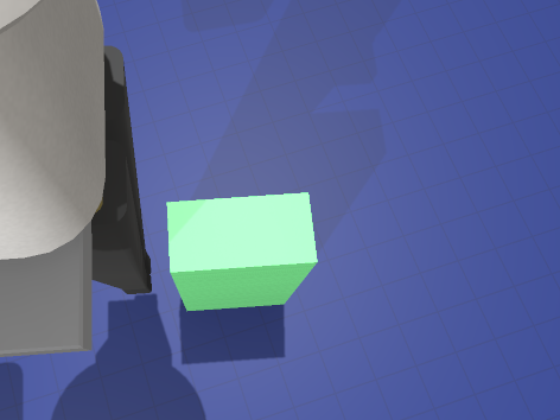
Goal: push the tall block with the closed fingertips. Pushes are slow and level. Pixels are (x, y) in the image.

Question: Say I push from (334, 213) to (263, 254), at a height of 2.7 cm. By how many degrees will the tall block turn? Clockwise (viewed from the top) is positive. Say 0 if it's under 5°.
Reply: 0

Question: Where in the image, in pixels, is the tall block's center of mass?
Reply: (236, 262)
